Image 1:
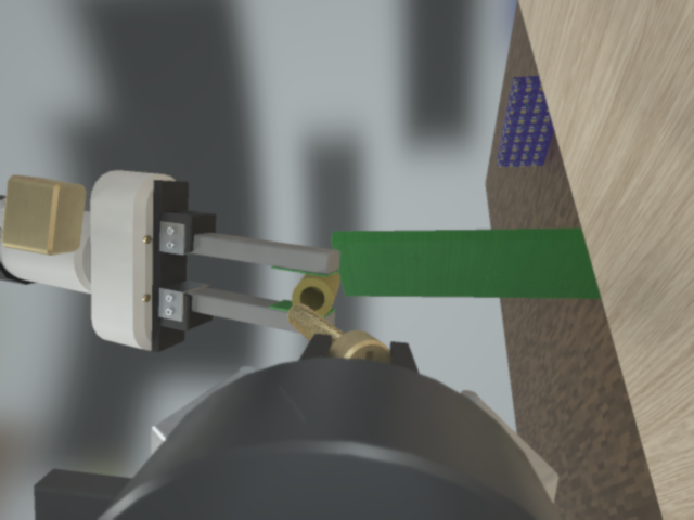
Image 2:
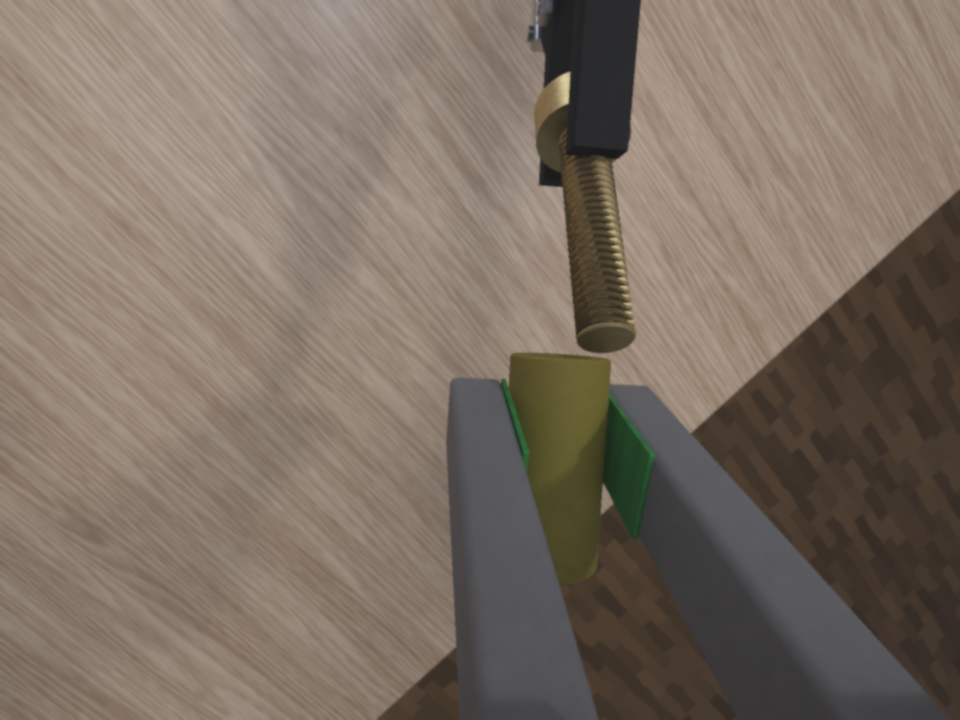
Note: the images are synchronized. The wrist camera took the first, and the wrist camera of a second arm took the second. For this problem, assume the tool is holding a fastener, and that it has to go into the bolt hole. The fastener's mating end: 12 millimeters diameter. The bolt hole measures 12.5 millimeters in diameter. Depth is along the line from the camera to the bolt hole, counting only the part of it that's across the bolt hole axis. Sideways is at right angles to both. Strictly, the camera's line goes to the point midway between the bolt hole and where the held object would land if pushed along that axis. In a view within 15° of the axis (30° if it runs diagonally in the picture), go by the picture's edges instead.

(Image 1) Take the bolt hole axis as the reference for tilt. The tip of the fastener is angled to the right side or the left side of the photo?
It is angled to the left side.
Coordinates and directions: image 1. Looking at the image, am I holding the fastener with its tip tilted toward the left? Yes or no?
Yes
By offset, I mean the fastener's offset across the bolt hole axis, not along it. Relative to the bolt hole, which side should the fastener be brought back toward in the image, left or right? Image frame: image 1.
Right
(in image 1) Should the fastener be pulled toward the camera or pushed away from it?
pulled
